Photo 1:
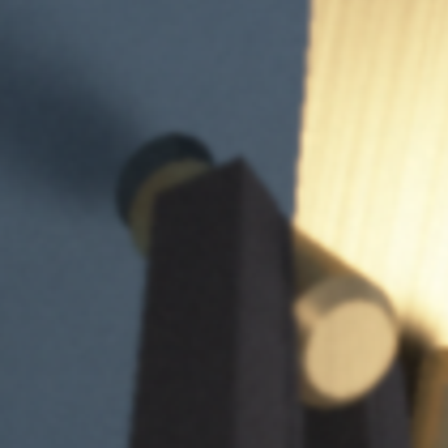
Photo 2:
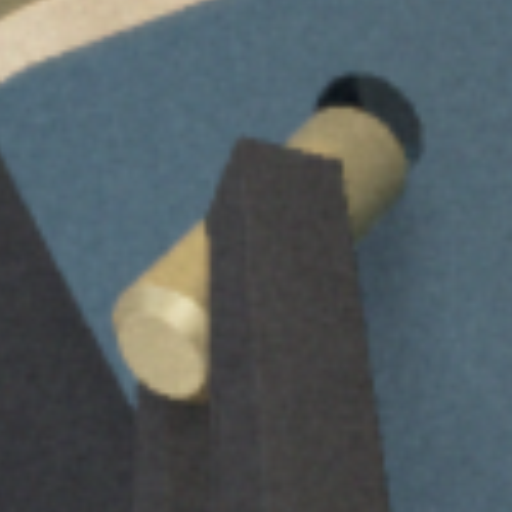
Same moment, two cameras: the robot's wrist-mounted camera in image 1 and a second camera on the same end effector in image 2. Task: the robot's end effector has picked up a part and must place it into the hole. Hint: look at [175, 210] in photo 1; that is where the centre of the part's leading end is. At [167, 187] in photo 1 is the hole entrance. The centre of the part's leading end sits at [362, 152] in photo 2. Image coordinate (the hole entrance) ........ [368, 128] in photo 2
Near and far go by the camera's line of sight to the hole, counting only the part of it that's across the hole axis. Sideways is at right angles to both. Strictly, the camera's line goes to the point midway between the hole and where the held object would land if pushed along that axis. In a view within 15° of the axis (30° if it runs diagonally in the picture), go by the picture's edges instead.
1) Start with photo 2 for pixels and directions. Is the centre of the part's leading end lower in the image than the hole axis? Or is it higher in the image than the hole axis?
lower

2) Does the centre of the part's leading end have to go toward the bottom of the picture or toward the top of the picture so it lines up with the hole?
up

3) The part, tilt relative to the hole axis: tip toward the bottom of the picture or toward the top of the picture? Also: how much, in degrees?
up, 1°

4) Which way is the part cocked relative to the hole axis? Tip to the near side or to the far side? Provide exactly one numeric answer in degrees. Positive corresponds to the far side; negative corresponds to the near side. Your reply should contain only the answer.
-3
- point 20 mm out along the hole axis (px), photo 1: [258, 259]
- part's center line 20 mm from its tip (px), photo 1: [262, 279]
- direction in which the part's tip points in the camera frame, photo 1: [-0.45, -0.16, 0.88]
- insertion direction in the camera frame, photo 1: [-0.49, -0.21, 0.85]
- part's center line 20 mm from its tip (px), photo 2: [259, 256]
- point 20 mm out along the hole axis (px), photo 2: [272, 218]
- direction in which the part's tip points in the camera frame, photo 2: [0.53, -0.36, 0.77]
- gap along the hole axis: 4.1 mm
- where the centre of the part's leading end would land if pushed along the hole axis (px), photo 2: [379, 135]
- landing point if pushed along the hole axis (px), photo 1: [158, 196]
